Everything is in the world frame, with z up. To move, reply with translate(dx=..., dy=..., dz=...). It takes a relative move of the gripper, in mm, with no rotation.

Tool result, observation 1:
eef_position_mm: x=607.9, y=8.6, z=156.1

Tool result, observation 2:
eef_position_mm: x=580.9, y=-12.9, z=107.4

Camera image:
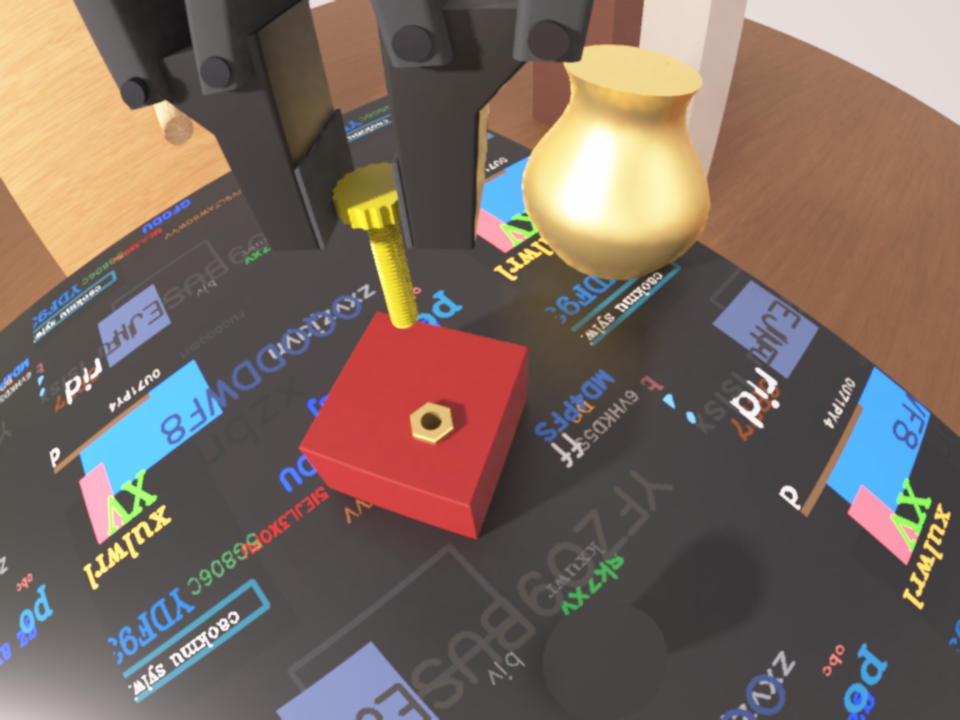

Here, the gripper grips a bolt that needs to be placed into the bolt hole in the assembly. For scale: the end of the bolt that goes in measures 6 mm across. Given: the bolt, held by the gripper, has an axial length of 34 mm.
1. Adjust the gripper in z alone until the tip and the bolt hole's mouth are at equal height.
translate(dx=0.0, dy=0.0, dz=-44.7)
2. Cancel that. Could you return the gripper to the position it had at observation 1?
translate(dx=27.0, dy=21.5, dz=48.7)
